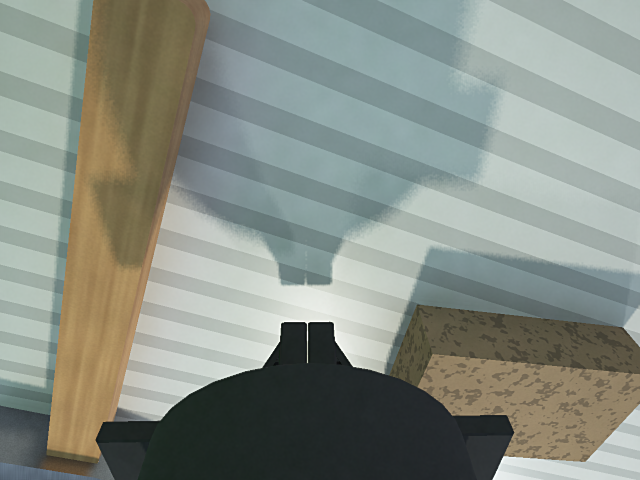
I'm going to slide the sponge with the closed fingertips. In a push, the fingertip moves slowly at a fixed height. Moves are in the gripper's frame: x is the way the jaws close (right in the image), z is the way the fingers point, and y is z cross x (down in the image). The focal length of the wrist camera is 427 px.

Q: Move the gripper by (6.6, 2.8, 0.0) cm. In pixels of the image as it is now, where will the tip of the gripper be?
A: (466, 376)

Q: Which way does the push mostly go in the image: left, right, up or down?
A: right

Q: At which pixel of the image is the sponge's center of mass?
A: (506, 387)

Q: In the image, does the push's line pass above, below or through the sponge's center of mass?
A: Through it

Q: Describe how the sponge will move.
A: It slides along with almost no turn.

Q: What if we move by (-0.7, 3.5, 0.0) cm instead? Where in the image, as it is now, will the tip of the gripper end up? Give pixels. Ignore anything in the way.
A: (290, 388)

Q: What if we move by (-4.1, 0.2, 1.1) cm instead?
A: (203, 313)

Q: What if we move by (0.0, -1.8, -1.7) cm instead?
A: (306, 329)

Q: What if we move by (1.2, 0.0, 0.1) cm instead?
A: (338, 326)

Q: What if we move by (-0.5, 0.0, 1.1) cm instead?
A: (293, 308)
